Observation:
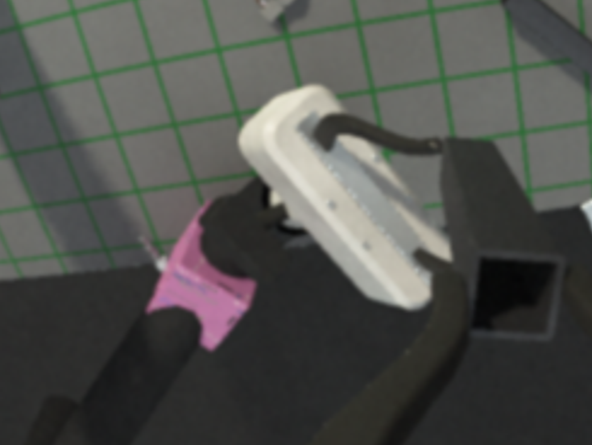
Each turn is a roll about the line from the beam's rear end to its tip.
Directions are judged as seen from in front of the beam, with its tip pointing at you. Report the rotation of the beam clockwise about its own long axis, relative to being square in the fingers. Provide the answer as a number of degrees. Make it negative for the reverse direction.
-7
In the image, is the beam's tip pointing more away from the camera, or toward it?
Away
